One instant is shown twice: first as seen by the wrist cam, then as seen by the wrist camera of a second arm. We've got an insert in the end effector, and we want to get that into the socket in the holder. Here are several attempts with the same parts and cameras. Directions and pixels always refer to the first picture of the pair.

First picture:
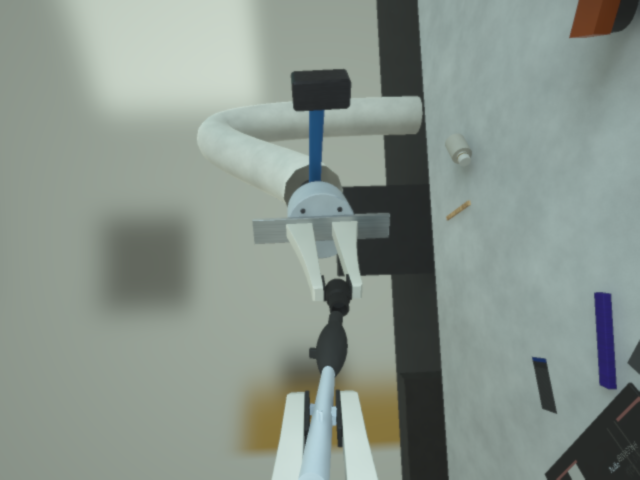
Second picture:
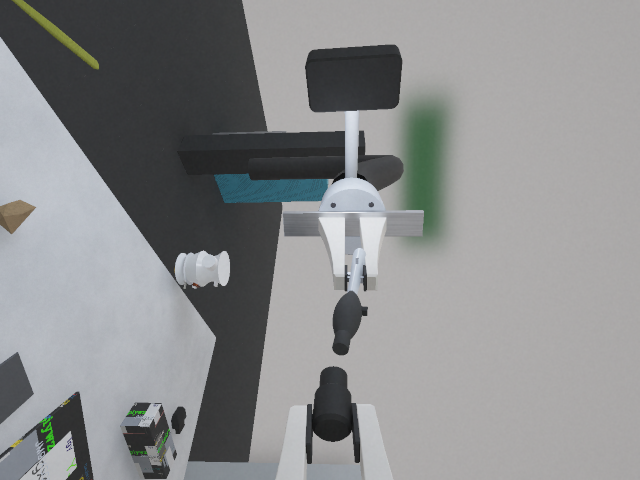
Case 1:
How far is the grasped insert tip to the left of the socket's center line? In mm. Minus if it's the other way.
2.2

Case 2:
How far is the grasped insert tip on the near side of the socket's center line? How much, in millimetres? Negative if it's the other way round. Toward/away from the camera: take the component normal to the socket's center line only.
3.6

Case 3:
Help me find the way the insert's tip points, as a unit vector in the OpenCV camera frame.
[0.12, -0.36, 0.93]

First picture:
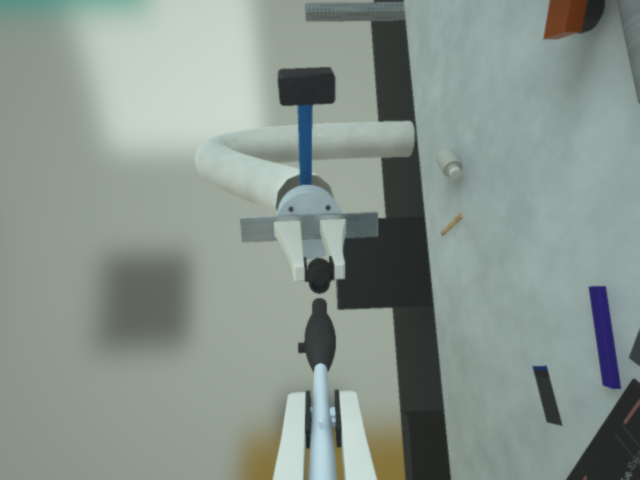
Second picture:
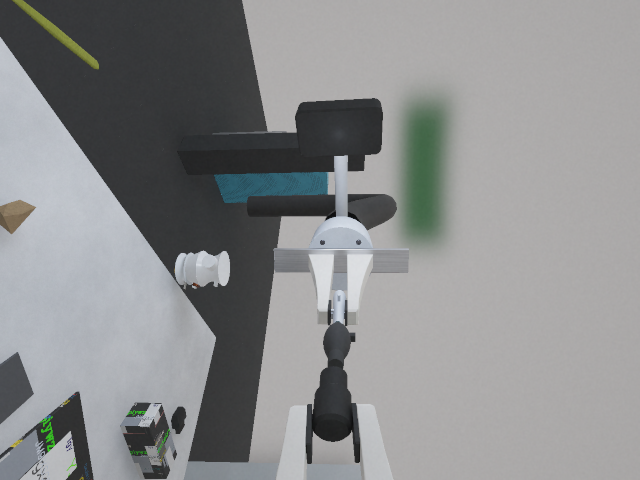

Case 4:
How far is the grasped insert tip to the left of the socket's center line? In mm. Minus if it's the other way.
0.3

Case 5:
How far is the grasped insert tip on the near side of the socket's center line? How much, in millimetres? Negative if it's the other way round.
-5.7

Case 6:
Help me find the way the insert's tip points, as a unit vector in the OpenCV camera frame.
[-0.02, -0.50, 0.86]

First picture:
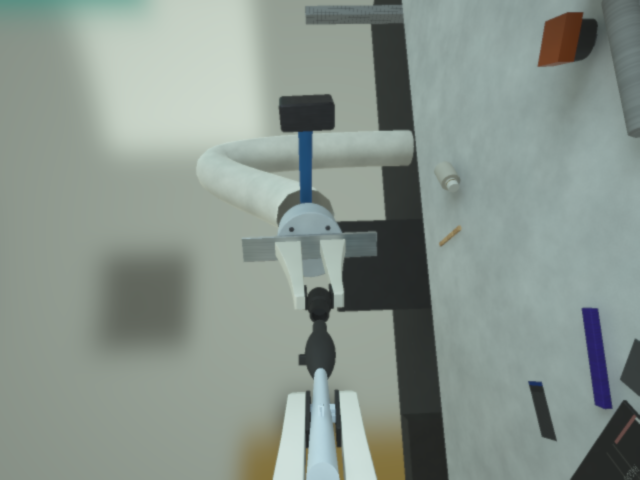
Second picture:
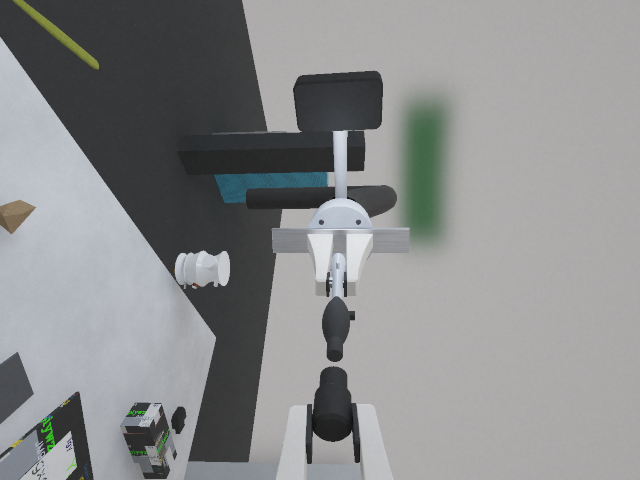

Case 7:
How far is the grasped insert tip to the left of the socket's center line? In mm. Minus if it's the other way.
0.0

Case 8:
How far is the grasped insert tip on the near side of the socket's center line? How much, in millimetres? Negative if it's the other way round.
0.0

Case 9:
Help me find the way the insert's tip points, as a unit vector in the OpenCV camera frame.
[-0.02, -0.26, 0.97]

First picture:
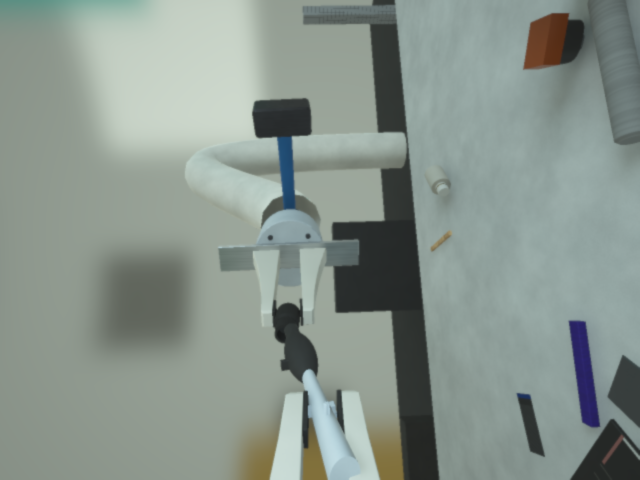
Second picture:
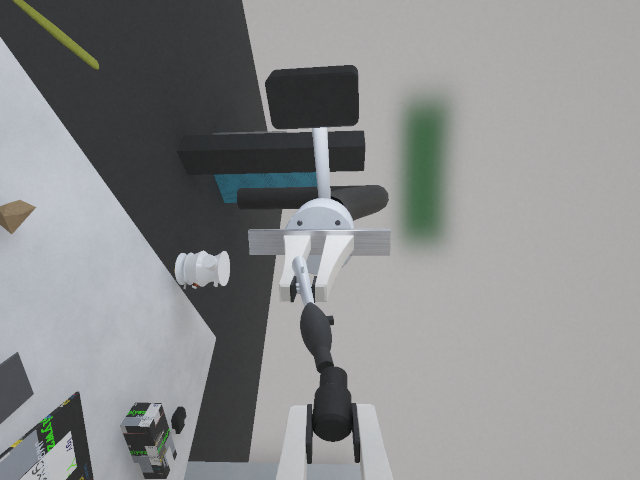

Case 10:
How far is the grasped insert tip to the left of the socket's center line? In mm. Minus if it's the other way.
-2.8

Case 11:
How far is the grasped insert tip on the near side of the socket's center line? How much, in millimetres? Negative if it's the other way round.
4.1

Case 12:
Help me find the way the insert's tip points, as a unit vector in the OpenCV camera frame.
[-0.27, -0.23, 0.94]

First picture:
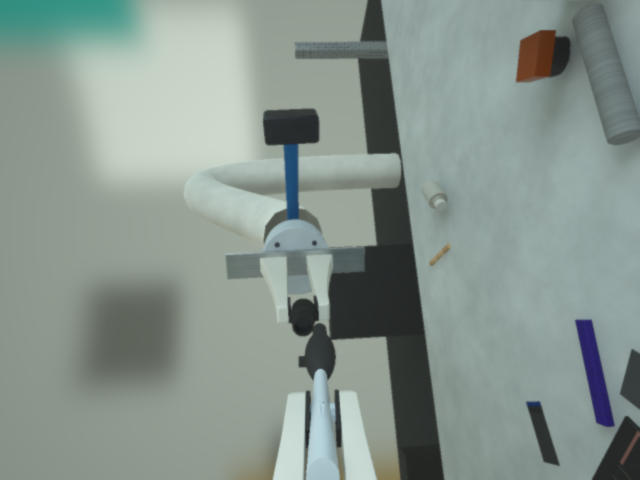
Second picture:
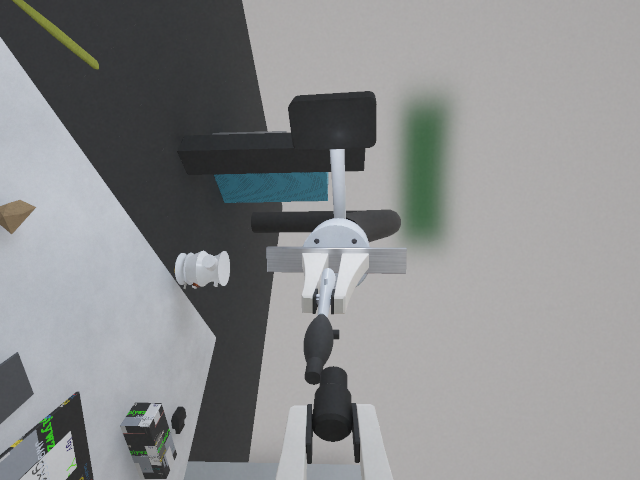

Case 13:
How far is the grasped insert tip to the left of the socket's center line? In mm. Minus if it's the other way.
-8.8

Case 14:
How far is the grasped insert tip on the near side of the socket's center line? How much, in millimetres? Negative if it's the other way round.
-1.6

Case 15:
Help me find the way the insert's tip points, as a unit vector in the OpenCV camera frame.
[-0.02, -0.22, 0.97]
